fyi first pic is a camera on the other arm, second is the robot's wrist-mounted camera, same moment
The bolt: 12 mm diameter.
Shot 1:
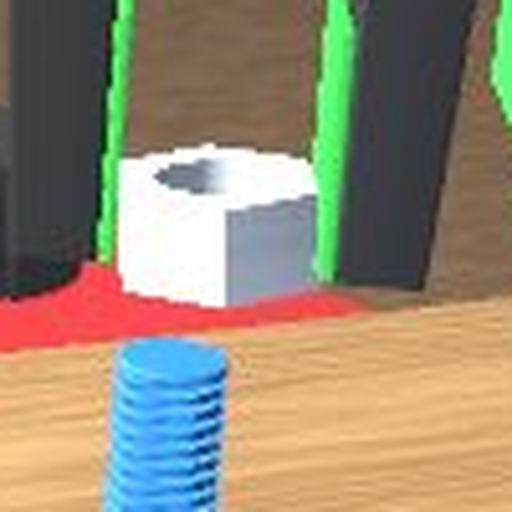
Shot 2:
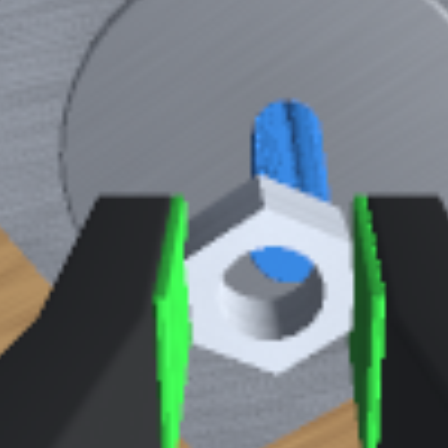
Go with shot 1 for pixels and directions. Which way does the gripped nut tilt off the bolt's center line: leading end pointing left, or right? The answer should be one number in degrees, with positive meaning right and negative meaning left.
5
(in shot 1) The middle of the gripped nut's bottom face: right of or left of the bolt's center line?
Right
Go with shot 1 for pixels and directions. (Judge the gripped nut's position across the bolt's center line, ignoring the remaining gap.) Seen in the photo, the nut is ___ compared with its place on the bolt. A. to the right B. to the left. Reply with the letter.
A
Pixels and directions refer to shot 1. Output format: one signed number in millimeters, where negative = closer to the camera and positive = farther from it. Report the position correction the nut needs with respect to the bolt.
4
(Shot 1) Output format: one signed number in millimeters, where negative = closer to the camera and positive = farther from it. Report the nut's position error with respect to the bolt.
-4
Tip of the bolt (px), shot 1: (173, 357)
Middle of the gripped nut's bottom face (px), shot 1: (216, 273)
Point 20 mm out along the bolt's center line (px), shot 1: (188, 172)
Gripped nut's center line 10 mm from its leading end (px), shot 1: (216, 178)
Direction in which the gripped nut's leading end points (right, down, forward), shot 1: [0.03, 0.98, 0.19]
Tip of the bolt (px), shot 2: (291, 246)
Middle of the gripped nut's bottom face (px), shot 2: (264, 255)
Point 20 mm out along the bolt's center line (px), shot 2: (294, 319)
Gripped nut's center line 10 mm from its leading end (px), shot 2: (271, 293)
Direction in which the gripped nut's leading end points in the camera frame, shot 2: [-0.08, -0.46, 0.88]
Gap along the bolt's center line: 11 mm
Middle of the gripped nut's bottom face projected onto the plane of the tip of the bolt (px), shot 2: (264, 219)
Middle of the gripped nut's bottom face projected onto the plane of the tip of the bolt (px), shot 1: (207, 374)
